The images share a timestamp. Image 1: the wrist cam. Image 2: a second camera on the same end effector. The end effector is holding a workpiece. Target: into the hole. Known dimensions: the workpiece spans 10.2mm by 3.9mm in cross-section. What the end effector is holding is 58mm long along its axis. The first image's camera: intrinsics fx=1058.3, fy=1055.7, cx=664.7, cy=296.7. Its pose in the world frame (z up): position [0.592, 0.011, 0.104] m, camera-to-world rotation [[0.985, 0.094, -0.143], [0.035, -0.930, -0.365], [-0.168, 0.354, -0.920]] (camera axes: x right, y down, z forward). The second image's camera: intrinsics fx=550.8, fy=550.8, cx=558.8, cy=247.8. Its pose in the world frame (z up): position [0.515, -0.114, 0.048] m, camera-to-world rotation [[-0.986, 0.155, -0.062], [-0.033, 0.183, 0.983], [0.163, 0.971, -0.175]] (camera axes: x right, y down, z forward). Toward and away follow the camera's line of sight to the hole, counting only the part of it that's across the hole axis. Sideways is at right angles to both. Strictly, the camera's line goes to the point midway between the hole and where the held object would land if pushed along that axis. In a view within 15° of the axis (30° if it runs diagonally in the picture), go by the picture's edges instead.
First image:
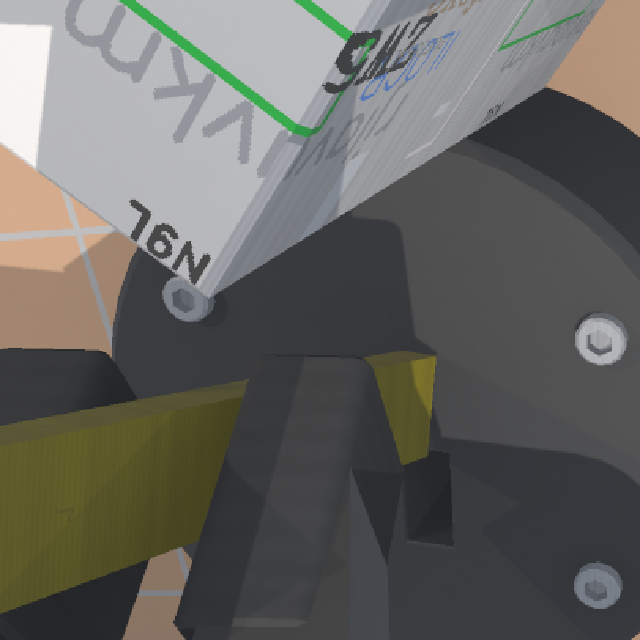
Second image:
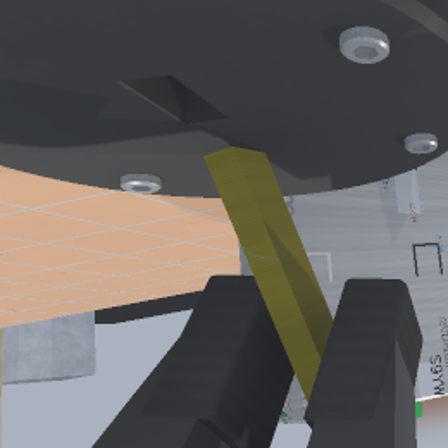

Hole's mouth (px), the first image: [427, 498]
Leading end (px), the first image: [415, 403]
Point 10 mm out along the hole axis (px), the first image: [389, 552]
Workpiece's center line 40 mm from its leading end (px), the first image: [72, 497]
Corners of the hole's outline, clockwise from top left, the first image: [401, 447], [448, 453], [453, 547], [407, 541]
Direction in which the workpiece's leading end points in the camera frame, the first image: [0.33, -0.06, 0.94]
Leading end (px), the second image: [236, 154]
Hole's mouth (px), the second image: [179, 102]
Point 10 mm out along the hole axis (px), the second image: [183, 182]
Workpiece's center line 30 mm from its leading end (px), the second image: [317, 349]
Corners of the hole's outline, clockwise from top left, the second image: [120, 82], [170, 76], [229, 119], [187, 125]
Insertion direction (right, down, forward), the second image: [-0.16, -0.97, 0.18]
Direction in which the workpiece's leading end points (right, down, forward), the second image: [-0.33, -0.94, -0.12]
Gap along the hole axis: 1.9 mm
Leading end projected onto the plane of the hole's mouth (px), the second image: [235, 141]
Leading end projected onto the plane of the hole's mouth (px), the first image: [422, 394]
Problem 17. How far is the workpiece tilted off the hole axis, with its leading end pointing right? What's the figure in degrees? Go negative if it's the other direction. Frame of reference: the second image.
-17
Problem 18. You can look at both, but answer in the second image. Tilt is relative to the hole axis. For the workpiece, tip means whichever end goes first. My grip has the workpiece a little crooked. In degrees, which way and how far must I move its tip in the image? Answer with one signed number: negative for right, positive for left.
-17°
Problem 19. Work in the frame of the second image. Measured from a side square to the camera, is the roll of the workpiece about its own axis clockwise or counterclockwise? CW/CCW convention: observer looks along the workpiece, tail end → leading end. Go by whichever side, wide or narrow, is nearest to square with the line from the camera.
Counterclockwise
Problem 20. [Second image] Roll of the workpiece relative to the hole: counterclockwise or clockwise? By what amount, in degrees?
0°
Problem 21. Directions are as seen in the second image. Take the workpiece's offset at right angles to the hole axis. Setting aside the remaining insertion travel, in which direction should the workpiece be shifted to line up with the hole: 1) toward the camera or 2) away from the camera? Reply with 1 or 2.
1
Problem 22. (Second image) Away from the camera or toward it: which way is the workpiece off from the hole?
away
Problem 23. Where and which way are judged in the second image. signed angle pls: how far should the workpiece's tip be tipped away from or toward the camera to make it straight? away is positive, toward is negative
+9°
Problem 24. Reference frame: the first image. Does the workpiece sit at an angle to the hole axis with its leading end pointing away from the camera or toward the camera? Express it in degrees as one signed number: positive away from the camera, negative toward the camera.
7
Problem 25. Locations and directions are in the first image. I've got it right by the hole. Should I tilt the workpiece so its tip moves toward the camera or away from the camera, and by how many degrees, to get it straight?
Tip toward the camera, 7°
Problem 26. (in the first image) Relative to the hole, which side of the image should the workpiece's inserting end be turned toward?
Left
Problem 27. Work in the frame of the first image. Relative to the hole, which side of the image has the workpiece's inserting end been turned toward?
Right
